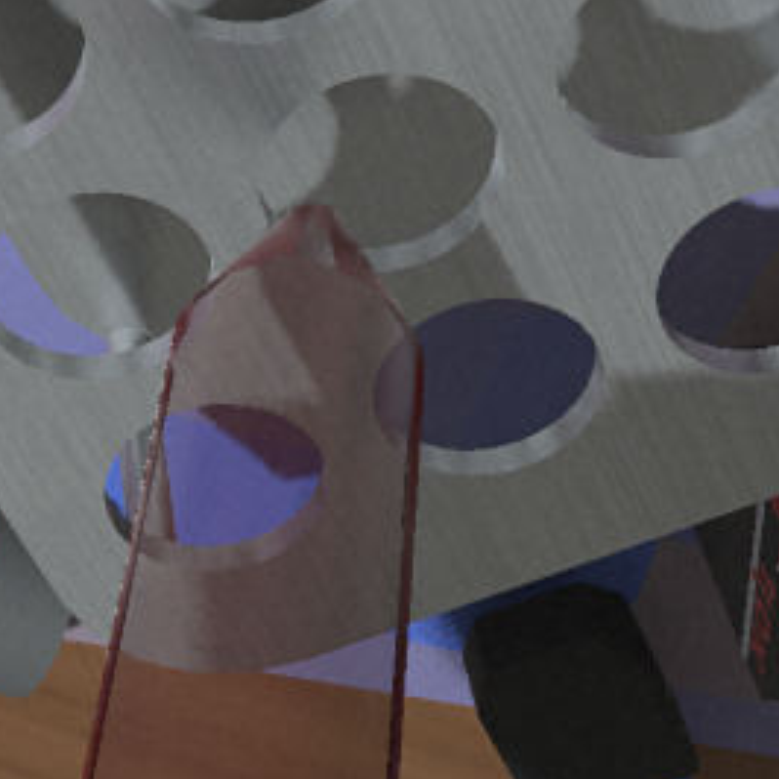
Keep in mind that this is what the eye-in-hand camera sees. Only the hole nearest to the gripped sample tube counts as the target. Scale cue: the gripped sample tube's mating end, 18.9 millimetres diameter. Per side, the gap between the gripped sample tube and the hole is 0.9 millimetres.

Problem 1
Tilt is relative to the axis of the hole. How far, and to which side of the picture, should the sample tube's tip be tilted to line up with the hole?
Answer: 13° to the left
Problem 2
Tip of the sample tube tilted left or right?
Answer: Right
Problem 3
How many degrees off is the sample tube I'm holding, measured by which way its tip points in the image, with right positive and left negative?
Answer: 13°
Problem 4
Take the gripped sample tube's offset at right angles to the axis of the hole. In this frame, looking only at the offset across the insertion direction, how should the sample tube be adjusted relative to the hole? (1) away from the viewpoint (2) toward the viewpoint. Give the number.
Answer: 1
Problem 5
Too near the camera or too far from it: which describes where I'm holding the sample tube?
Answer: Too near the camera.
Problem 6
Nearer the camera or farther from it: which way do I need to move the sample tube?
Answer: Farther from it.
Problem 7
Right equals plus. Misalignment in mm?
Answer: -6.3 mm
